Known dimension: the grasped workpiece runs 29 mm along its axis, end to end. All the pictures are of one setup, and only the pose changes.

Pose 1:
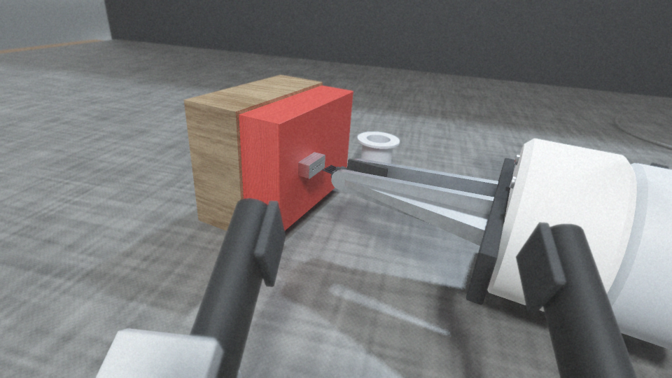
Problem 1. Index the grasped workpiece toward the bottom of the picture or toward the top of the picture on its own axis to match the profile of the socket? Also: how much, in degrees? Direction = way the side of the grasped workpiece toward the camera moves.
Down, 7°
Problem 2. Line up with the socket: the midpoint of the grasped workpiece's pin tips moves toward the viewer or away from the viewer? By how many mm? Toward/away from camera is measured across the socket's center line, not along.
Away, 3.7 mm
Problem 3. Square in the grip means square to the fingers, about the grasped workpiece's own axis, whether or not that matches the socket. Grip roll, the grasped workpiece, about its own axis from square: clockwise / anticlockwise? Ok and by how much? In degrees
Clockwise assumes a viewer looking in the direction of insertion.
Clockwise, 4°
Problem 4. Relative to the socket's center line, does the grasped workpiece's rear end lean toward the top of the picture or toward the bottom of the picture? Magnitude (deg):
Down, 7°
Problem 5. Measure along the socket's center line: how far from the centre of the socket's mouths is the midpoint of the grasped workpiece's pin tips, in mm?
7.5 mm

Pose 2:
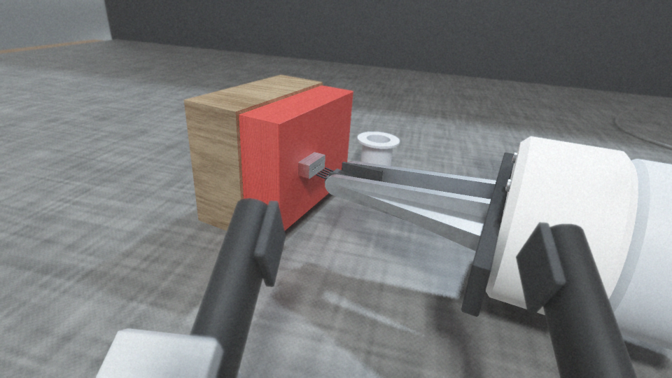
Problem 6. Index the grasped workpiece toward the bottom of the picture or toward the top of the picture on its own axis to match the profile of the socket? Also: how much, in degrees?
0°
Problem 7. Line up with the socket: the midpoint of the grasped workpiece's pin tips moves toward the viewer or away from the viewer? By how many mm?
Away, 8.5 mm
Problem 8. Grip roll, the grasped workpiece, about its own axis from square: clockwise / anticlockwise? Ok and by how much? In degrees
0°
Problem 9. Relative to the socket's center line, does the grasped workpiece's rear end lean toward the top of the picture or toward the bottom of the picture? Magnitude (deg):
Down, 7°
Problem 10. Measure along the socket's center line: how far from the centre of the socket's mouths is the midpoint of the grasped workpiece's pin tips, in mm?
6.8 mm

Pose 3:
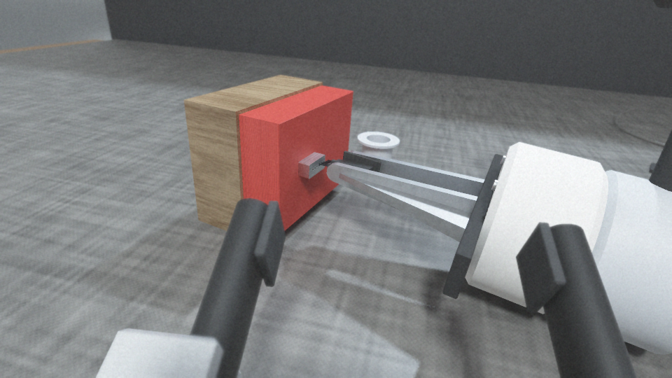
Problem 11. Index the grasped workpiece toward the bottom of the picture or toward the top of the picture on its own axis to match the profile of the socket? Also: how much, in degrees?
Down, 7°
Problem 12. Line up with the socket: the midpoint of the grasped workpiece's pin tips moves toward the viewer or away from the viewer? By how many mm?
Toward, 5.9 mm
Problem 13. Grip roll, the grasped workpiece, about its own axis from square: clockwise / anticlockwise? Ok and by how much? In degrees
Clockwise, 7°
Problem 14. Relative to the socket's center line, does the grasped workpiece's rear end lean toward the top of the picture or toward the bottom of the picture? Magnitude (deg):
Up, 2°
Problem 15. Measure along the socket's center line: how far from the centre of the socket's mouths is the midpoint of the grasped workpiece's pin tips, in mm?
0.4 mm

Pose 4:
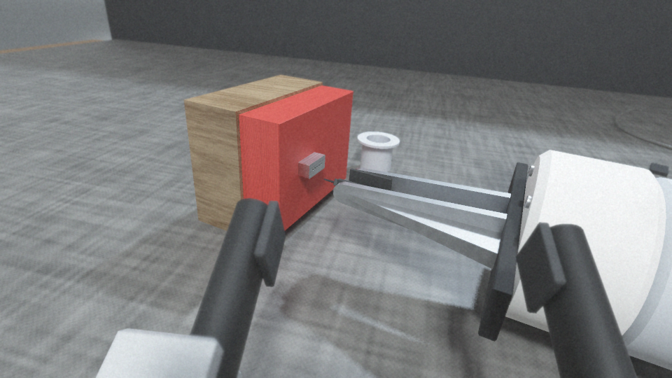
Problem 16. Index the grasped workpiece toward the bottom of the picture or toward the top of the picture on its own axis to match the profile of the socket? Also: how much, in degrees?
Down, 30°
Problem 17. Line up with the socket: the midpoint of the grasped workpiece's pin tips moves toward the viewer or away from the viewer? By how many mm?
Away, 13.0 mm
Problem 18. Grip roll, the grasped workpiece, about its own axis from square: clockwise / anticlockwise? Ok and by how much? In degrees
Clockwise, 30°
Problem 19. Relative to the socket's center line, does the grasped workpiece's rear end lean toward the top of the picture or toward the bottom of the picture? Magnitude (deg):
Up, 1°
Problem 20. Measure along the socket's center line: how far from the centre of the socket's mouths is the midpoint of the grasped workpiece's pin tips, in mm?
14.2 mm

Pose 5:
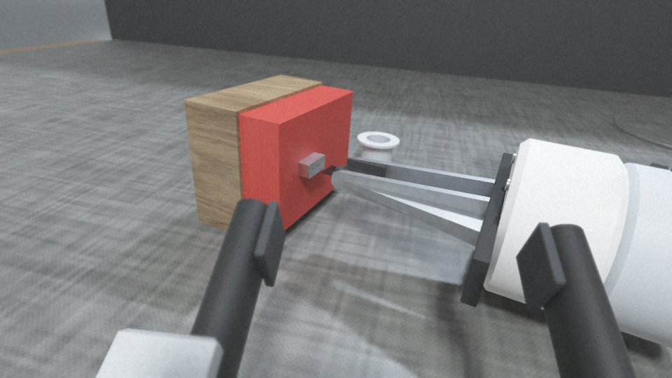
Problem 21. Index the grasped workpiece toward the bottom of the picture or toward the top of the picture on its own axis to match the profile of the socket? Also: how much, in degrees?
0°
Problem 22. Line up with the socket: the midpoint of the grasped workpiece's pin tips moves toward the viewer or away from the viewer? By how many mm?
0.0 mm
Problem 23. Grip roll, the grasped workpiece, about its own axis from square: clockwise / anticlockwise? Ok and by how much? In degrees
0°
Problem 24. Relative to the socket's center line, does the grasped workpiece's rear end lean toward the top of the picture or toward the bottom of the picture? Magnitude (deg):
0°
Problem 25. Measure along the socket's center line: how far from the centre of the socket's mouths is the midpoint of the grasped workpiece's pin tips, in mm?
6.1 mm

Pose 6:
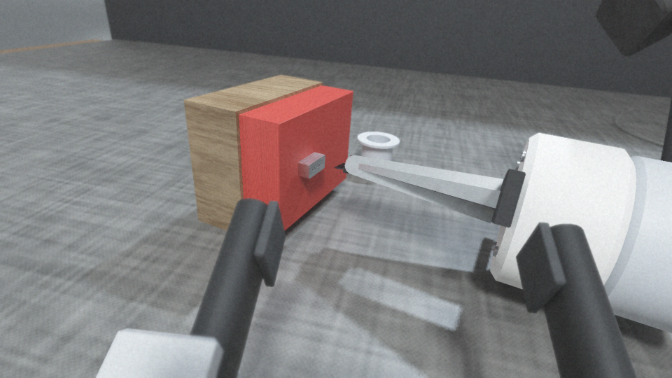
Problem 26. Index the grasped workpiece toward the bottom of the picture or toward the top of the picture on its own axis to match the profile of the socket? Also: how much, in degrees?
Down, 7°
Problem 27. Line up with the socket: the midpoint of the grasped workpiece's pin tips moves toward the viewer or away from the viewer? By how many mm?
Toward, 7.7 mm
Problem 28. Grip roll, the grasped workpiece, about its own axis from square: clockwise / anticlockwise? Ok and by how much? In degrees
Anticlockwise, 21°
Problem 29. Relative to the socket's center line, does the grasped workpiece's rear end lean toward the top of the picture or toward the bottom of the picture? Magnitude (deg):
Up, 5°
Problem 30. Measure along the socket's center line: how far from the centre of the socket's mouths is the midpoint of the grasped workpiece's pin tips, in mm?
9.5 mm

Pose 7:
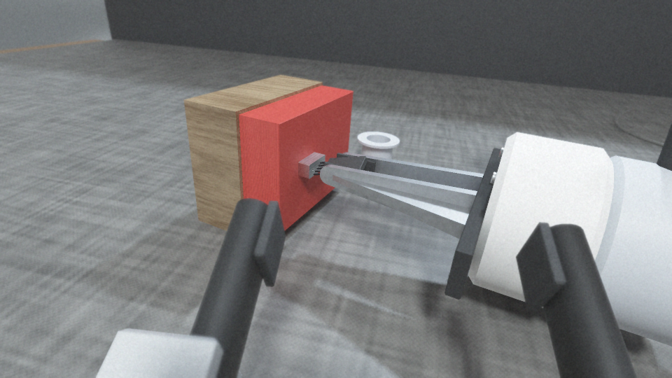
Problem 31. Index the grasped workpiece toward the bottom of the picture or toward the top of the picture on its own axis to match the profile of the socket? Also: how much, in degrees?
Up, 21°
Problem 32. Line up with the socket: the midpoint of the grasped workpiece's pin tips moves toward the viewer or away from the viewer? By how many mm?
Away, 1.5 mm
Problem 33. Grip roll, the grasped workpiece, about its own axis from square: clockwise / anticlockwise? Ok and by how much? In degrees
Anticlockwise, 21°
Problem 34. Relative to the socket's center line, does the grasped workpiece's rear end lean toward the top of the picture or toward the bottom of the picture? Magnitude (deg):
Up, 15°
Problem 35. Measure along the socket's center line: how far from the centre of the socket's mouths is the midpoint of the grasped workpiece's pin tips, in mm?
0.8 mm

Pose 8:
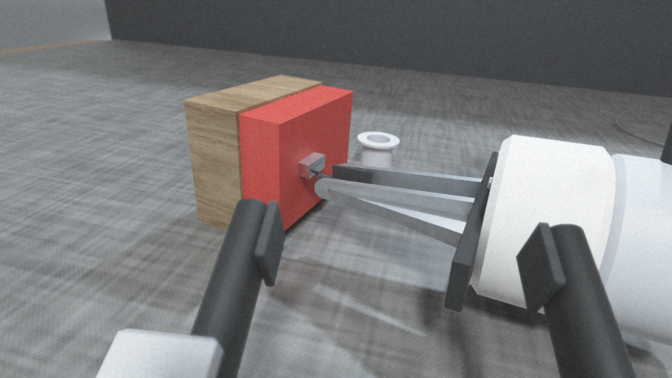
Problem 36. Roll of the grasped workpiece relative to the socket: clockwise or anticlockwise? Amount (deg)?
Clockwise, 27°
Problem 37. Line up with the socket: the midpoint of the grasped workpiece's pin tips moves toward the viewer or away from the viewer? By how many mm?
Away, 3.9 mm
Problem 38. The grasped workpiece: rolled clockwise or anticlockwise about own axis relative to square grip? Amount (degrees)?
Clockwise, 25°
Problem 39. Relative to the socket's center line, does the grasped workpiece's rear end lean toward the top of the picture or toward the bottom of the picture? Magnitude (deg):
Down, 16°
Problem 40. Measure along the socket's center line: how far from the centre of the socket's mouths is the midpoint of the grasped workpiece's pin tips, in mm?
1.2 mm
